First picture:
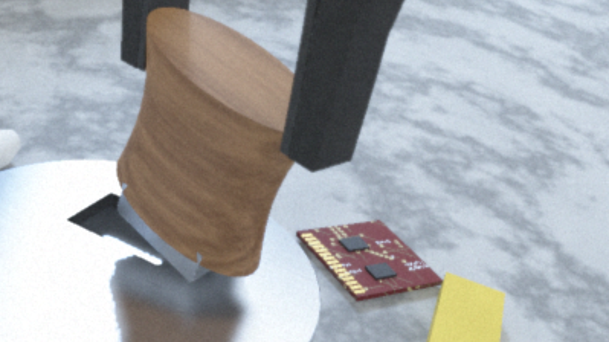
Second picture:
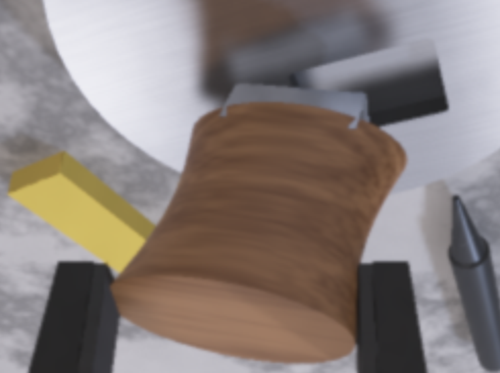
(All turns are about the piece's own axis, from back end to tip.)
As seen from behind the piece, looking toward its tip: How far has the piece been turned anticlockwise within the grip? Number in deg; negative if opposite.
+7
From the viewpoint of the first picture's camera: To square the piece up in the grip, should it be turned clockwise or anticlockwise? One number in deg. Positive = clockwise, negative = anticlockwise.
+7
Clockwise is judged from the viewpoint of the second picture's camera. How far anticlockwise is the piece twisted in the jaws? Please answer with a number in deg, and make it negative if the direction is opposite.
+7
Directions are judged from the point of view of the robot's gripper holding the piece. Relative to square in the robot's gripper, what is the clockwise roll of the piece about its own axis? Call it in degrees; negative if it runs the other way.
-7
